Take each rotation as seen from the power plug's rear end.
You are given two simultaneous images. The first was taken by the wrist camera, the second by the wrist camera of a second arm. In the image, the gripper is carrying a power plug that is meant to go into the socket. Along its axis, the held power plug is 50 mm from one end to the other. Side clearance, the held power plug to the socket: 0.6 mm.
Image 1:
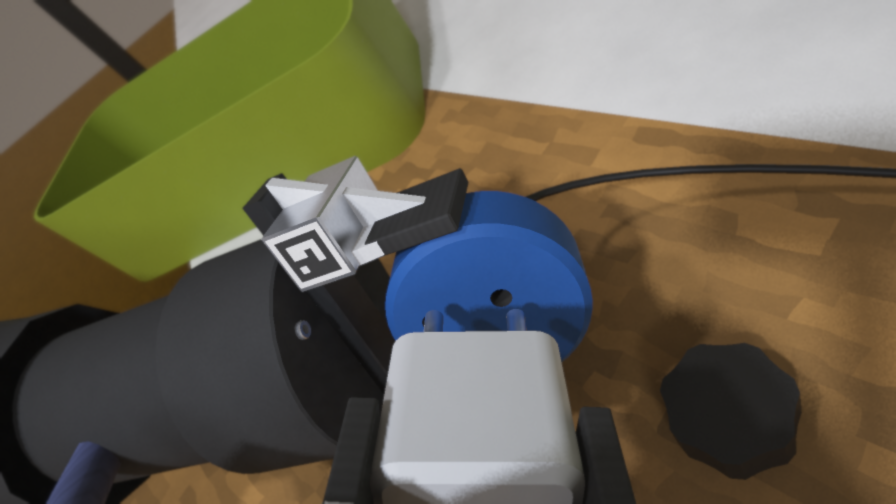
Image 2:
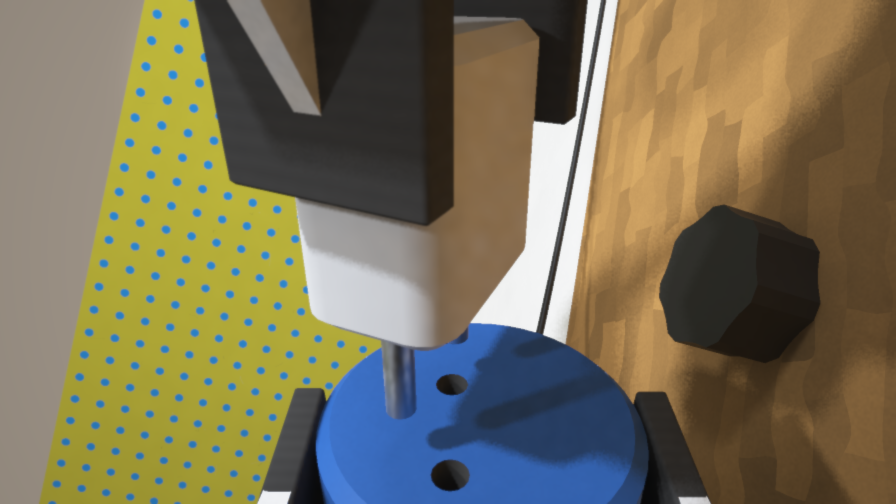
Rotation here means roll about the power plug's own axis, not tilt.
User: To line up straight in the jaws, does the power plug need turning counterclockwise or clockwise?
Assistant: clockwise

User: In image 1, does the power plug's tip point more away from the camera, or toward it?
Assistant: away
